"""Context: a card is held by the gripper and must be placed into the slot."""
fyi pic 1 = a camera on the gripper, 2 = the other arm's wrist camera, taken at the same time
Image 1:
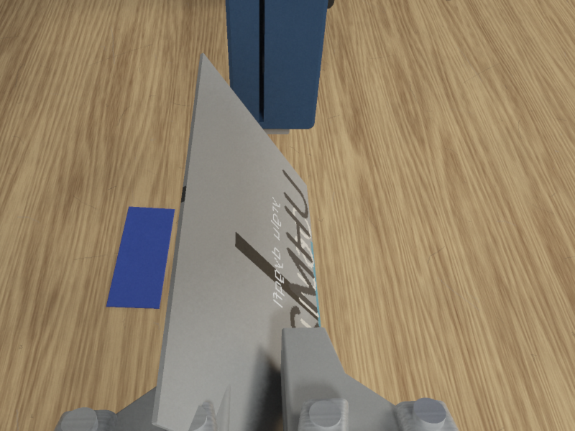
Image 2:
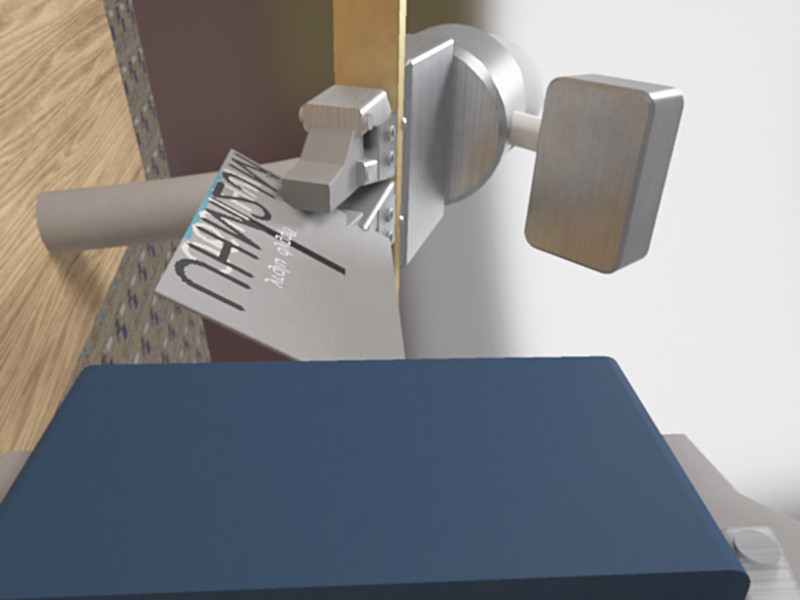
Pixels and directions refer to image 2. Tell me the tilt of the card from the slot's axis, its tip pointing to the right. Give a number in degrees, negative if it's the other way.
0

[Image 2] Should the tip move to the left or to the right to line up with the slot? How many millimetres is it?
right, 7 mm

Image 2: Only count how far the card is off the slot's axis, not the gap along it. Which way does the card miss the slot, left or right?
left

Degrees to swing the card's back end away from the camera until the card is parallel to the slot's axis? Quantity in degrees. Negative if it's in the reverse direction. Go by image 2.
0

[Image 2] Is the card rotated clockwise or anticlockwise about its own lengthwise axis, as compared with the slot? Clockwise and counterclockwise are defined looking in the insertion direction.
anticlockwise

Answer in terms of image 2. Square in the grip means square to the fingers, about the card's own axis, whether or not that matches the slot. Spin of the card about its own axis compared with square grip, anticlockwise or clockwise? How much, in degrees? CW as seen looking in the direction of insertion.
anticlockwise, 32 deg

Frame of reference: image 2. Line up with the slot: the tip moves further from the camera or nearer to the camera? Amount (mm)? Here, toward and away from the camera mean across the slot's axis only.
nearer, 1 mm
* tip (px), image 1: [260, 128]
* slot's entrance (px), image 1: [261, 51]
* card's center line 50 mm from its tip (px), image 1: [263, 279]
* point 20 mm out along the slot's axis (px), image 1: [262, 89]
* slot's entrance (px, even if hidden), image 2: [320, 461]
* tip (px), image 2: [290, 357]
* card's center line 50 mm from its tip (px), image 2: [306, 246]
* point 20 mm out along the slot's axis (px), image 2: [325, 382]
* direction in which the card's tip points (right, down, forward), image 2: [0.06, 0.48, -0.87]
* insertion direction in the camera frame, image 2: [0.06, 0.48, -0.87]
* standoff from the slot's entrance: 29 mm
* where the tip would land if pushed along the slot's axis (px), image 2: [275, 465]
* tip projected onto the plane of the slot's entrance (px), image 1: [259, 70]

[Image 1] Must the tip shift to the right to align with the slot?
yes

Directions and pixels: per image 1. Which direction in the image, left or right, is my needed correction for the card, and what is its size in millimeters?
Right, 1 mm
